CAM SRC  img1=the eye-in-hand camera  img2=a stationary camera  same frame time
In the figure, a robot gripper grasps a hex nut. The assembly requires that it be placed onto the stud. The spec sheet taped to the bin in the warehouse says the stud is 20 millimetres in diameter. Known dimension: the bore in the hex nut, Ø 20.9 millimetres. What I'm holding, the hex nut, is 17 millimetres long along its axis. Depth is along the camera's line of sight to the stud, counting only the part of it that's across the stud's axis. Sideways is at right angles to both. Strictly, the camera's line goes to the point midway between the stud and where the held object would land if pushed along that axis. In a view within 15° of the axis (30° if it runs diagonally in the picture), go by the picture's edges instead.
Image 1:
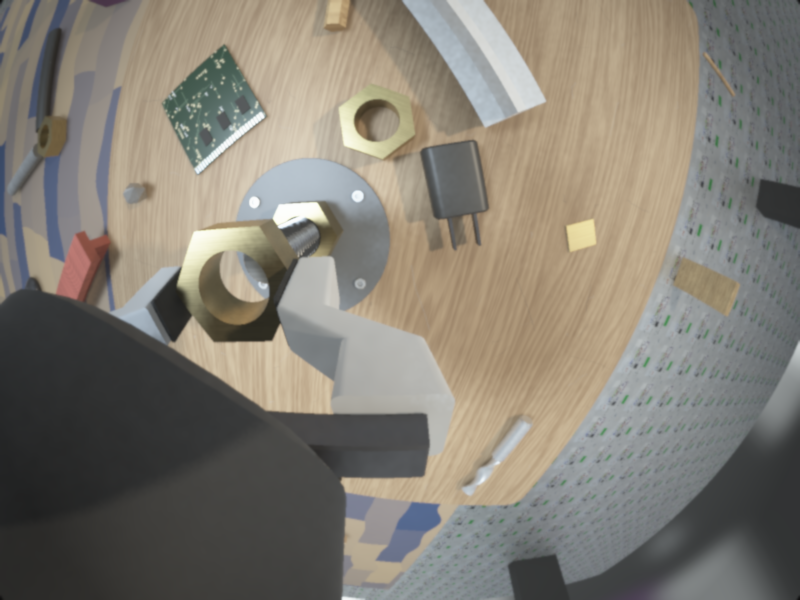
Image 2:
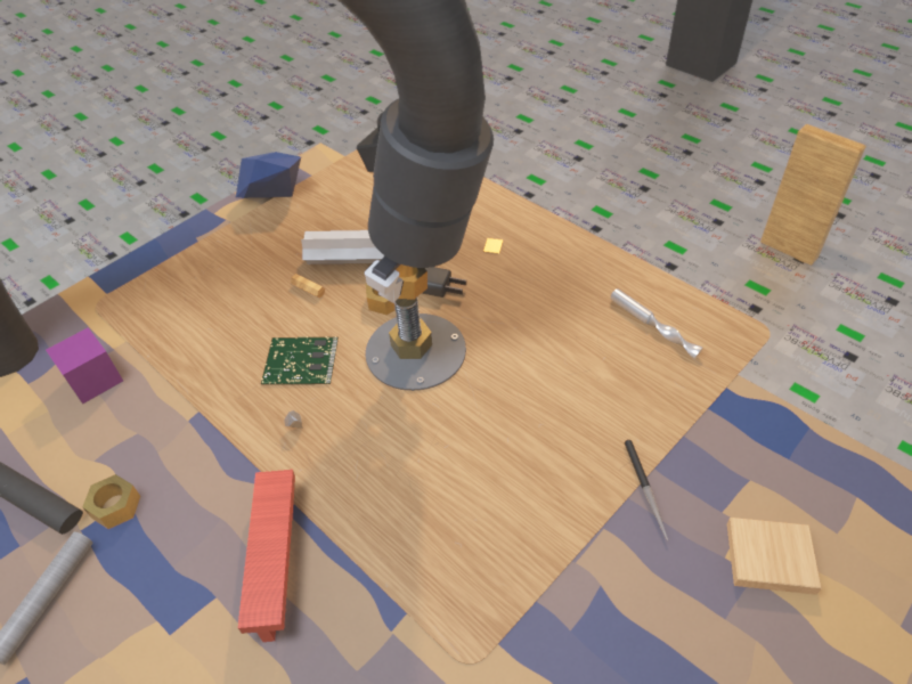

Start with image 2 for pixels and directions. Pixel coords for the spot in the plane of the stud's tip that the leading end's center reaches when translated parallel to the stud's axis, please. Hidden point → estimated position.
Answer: (406, 299)

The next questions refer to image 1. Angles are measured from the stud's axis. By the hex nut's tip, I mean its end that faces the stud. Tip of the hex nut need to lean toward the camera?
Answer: Yes

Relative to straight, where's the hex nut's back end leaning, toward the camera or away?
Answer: It's leaning toward the camera.

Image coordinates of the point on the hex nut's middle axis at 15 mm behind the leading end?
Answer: (234, 286)

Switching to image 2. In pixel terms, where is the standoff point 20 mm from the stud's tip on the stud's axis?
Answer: (403, 281)

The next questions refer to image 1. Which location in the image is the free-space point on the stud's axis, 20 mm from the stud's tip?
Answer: (240, 277)

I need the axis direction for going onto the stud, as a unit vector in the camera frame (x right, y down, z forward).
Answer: [0.00, -0.38, 0.93]

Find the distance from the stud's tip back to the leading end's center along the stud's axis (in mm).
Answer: 13.6 mm

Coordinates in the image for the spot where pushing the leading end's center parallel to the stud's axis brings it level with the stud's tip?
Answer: (266, 259)

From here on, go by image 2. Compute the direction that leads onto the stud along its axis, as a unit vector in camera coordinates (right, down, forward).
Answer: [0.04, 0.67, 0.74]

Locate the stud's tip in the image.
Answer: (405, 299)

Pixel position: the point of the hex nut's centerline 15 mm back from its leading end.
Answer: (404, 272)

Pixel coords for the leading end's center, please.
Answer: (404, 287)

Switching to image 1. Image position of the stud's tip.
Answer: (265, 259)

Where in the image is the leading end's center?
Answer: (249, 271)
